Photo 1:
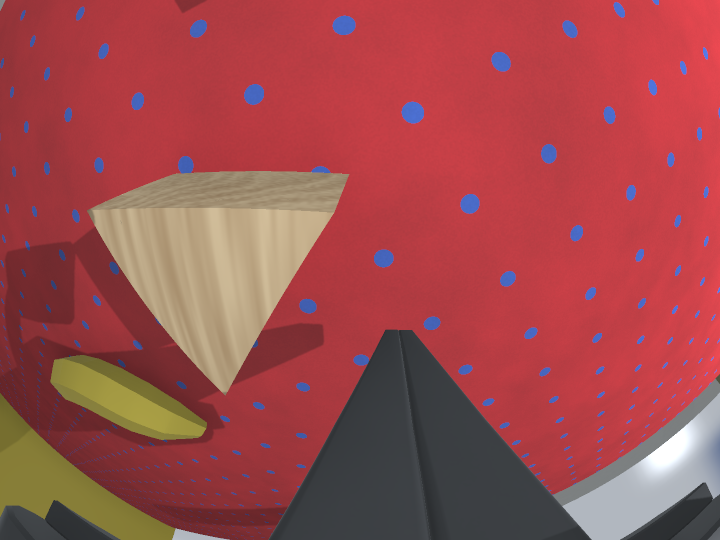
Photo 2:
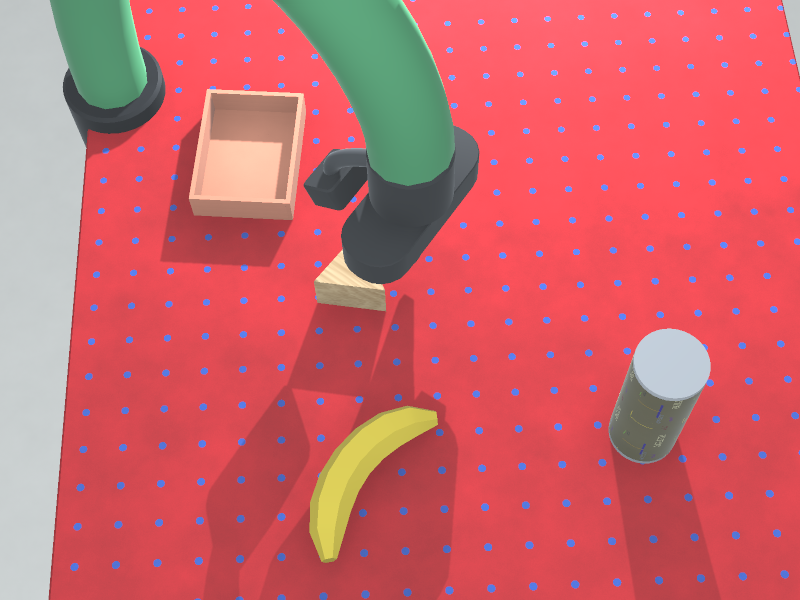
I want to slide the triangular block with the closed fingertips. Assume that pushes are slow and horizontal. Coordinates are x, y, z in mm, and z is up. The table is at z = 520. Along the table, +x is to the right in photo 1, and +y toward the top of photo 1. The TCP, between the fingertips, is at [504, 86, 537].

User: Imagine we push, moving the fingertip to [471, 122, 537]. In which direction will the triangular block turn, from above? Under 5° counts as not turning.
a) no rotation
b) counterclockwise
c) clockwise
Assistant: b

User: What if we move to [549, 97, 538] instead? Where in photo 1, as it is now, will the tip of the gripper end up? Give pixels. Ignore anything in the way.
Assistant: [542, 307]

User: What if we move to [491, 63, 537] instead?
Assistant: [354, 387]

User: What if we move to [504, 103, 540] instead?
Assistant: [403, 296]

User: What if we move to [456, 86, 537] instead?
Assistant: [241, 333]

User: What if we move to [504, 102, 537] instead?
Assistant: [401, 292]

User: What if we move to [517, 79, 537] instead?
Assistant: [435, 356]
